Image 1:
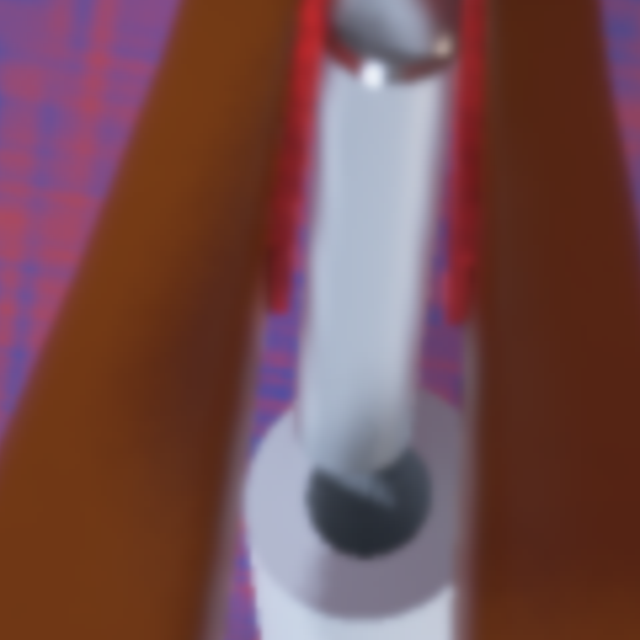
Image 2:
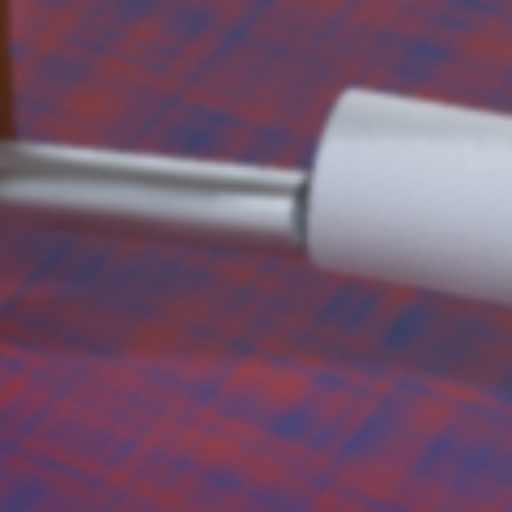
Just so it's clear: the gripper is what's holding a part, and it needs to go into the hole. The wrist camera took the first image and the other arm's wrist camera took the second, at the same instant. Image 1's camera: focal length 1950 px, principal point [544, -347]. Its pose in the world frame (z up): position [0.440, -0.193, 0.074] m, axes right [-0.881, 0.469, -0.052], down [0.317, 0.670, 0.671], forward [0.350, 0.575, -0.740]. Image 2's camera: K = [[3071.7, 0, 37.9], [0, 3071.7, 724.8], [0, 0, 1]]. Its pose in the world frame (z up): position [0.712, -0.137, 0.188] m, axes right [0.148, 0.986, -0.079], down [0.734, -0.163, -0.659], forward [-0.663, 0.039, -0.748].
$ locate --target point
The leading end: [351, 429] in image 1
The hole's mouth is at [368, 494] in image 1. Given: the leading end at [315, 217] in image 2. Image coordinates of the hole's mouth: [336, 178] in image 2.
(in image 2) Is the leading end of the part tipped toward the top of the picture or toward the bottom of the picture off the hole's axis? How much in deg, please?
Up, 4 degrees

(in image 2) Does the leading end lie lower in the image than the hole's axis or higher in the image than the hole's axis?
Lower

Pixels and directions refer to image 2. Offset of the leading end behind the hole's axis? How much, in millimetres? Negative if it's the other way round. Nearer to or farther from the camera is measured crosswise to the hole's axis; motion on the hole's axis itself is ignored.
1

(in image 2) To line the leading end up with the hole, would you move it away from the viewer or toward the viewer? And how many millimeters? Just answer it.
Toward, 1 mm

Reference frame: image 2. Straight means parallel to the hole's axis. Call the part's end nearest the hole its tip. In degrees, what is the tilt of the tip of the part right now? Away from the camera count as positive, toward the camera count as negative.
-8°

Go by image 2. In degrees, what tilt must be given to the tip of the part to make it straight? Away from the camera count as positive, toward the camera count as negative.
+8°
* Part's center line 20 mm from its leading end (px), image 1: [373, 215]
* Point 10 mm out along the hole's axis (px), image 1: [366, 417]
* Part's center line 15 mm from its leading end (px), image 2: [159, 199]
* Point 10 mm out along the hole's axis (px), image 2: [225, 157]
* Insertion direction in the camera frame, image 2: [0.92, 0.23, -0.30]
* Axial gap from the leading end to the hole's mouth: 1 mm
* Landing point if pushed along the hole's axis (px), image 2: [331, 220]
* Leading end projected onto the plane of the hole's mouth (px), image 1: [352, 439]
